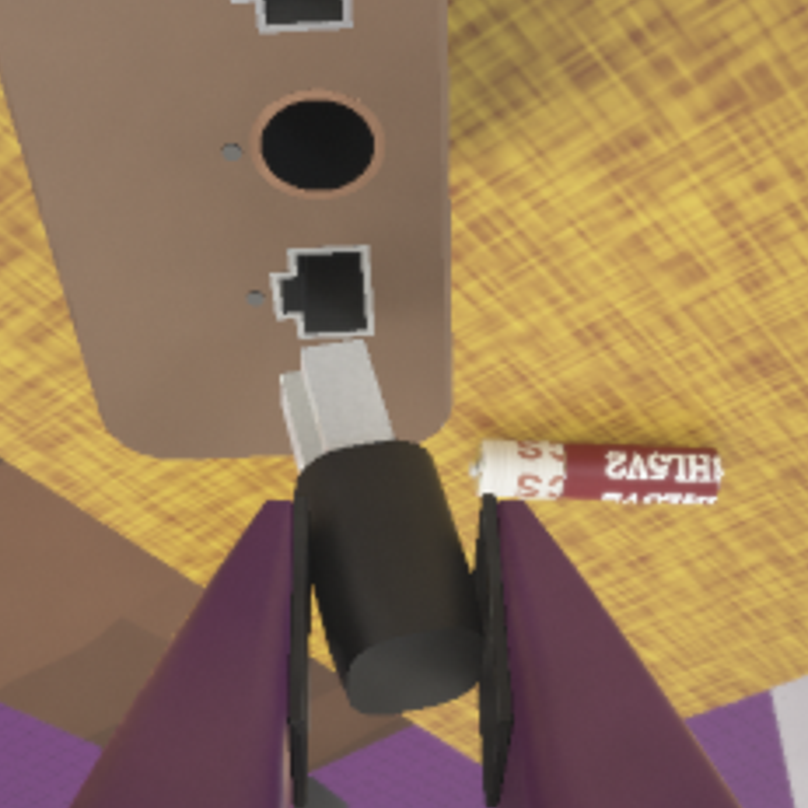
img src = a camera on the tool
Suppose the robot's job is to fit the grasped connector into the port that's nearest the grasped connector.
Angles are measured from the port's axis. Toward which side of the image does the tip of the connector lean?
Left
